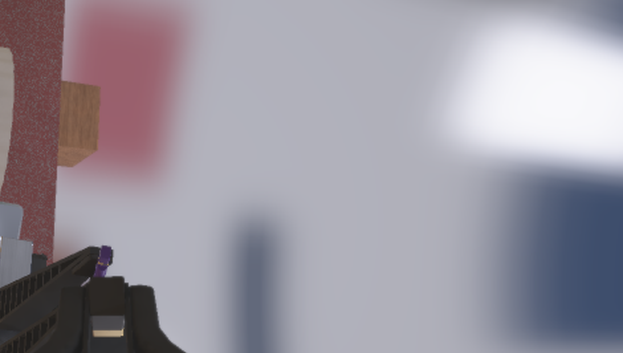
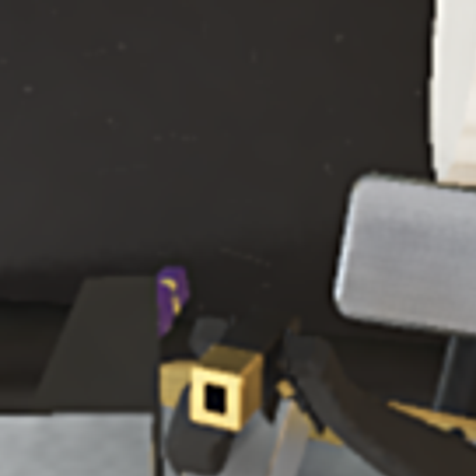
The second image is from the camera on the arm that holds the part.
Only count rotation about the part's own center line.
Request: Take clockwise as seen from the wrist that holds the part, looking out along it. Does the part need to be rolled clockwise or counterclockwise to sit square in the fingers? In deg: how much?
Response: clockwise, 8°
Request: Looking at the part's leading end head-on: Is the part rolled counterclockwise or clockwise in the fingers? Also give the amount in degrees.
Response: clockwise, 8°
